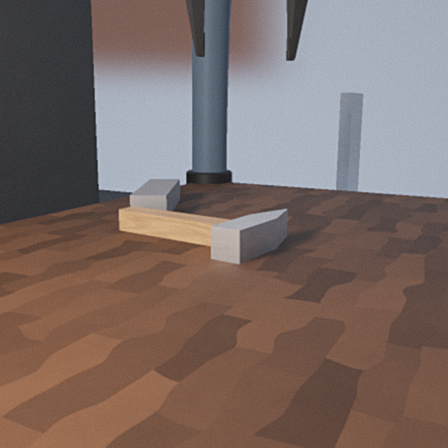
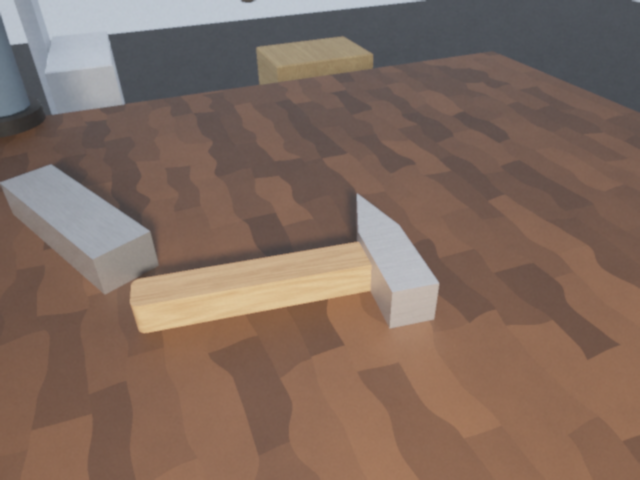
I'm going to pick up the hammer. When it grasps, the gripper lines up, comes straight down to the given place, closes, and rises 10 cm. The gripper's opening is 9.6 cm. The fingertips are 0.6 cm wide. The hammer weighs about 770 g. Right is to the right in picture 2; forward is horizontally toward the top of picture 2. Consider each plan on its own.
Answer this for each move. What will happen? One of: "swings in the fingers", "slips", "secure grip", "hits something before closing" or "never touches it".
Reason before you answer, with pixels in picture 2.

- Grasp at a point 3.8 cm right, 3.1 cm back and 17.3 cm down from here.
Open fingertips: (329, 288) and (367, 214)
Their height above the table: 1.4 cm
Way in: clear.
The fingers overlap it by 1.7 cm from their tips.
They meet a corner or a slope.
That's too steep for friction to hold.
Answer: slips

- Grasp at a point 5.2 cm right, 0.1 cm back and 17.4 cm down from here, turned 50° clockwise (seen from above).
Open fingertips: (308, 239) and (419, 213)
Their height above the table: 1.3 cm
Way in: clear.
The fingers overlap it by 1.8 cm from their tips.
Width at the pads: 1.4 cm
Once gripped, the pads press on it about 15° from head-on.
Weight: about 770 g
Center of mass: (377, 263), 5.0 cm horizontally from the middle of where it's gripped
That's more twist than the pads can resist.
Answer: swings in the fingers
